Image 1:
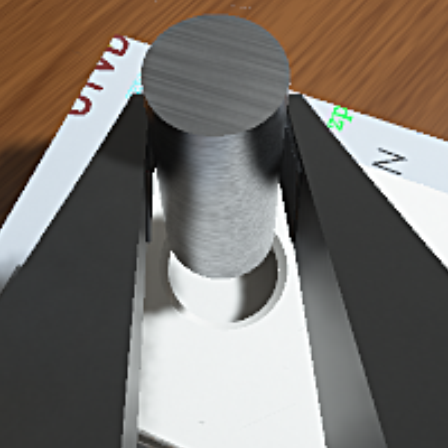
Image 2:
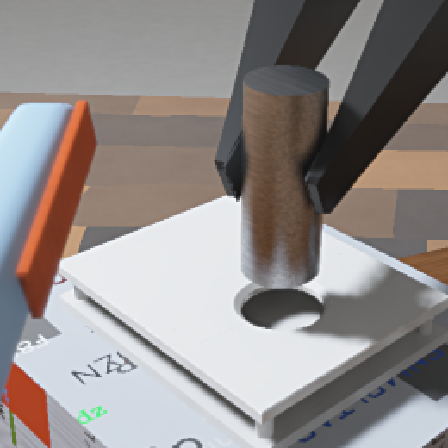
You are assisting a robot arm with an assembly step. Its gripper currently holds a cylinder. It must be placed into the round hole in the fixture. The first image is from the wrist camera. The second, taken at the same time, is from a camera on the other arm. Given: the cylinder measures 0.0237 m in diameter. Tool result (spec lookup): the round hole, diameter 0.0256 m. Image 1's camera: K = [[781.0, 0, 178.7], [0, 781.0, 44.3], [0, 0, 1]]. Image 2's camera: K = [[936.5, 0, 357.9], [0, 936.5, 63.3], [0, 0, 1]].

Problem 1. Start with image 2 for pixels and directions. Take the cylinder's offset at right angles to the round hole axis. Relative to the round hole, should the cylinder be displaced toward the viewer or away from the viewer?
Away from the viewer
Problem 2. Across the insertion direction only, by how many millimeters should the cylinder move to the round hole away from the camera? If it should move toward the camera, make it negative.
+3.3 mm
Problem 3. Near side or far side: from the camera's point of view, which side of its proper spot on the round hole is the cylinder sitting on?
Near side
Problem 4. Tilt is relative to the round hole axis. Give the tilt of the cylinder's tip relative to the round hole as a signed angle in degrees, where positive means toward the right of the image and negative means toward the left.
-2°
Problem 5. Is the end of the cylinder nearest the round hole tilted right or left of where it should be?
left
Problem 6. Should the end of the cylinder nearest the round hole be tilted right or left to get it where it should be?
right
